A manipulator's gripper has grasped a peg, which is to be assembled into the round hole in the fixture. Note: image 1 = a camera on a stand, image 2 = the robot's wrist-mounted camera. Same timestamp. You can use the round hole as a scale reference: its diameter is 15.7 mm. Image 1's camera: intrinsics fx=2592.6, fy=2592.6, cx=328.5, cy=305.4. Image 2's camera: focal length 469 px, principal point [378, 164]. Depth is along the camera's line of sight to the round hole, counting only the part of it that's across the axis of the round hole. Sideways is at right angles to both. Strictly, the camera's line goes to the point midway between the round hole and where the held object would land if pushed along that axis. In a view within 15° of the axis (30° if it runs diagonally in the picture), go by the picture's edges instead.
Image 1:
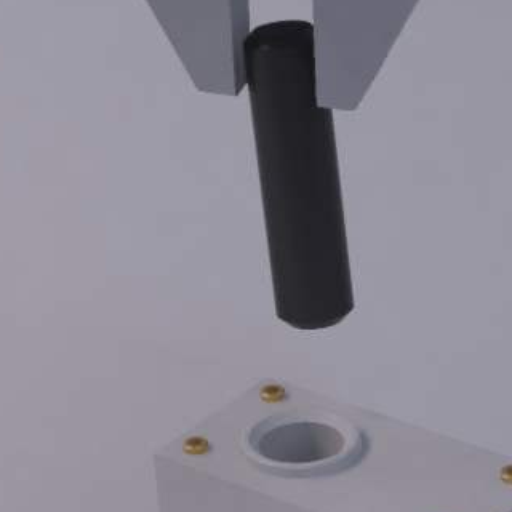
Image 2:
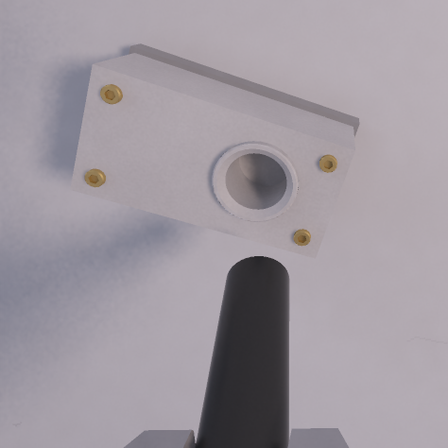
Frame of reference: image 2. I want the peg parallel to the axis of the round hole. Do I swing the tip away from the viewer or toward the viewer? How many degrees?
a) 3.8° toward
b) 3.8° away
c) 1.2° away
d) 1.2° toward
b
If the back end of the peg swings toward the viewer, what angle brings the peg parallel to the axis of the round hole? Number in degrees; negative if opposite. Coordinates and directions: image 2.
3.8
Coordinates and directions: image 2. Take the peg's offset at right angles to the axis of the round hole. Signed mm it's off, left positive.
-8.5 mm
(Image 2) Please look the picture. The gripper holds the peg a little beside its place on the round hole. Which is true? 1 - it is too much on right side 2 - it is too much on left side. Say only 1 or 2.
1
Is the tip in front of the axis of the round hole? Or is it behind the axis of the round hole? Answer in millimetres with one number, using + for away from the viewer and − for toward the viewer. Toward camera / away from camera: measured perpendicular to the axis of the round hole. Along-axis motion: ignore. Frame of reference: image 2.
15.8
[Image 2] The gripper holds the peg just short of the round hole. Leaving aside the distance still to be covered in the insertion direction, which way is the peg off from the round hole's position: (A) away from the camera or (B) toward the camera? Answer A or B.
A
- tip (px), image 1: [316, 319]
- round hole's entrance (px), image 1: [301, 435]
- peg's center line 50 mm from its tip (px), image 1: [285, 56]
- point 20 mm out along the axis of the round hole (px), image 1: [294, 338]
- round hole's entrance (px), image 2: [255, 184]
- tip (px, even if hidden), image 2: [258, 275]
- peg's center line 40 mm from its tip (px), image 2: [244, 432]
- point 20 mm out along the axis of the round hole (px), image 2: [238, 219]
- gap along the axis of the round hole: 14.3 mm
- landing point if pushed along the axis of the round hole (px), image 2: [267, 246]
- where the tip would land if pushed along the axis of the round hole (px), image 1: [320, 386]
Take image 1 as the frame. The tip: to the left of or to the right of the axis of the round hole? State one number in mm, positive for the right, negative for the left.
4.1
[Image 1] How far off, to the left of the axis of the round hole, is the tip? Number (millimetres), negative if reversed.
-4.1
